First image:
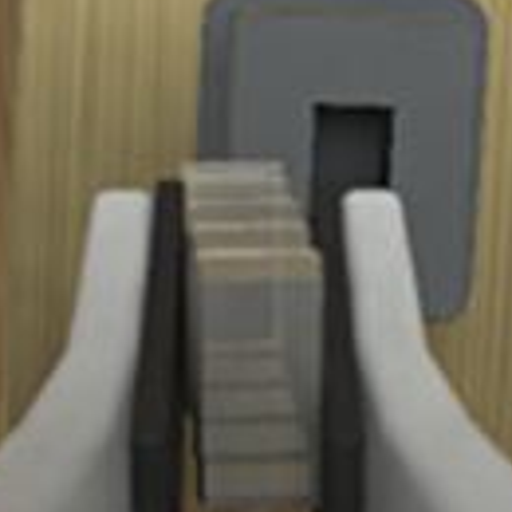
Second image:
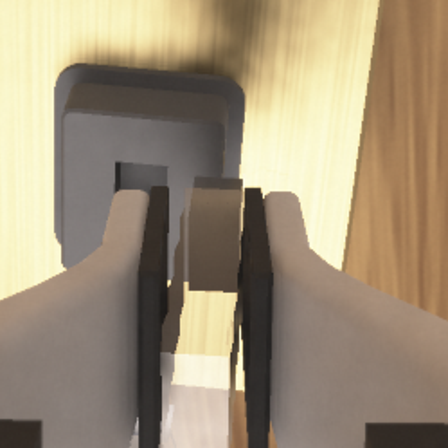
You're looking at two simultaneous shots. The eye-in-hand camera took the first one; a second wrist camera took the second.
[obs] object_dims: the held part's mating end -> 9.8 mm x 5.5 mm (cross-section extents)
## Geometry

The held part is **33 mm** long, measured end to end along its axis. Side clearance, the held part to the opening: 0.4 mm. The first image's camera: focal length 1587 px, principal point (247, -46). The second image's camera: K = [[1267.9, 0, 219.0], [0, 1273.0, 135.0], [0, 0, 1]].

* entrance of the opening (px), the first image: (350, 172)
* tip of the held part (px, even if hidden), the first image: (227, 236)
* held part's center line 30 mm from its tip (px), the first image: (259, 378)
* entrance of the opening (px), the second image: (140, 200)
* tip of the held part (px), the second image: (218, 211)
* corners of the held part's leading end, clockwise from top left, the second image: (196, 176), (242, 178), (240, 245), (195, 243)
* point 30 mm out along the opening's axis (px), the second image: (104, 365)
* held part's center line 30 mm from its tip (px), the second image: (197, 388)
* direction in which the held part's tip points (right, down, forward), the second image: [0.07, -0.51, 0.86]
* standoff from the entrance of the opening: 6.2 mm
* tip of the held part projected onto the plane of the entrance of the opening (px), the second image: (222, 182)
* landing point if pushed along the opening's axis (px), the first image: (222, 215)

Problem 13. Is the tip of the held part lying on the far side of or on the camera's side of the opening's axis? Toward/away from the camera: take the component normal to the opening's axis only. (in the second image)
camera's side

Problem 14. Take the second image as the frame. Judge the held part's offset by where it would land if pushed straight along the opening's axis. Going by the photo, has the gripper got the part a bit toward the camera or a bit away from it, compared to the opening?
A bit toward the camera, 4.6 mm.

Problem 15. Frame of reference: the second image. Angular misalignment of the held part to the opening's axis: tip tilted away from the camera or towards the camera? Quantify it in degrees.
0°

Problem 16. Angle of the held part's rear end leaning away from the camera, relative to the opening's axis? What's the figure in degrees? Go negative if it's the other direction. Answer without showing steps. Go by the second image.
0

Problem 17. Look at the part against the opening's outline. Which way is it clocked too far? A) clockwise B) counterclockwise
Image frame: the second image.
B

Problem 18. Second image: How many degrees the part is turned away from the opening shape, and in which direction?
3° counterclockwise

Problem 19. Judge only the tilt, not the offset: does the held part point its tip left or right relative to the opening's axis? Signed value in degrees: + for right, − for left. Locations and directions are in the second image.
0
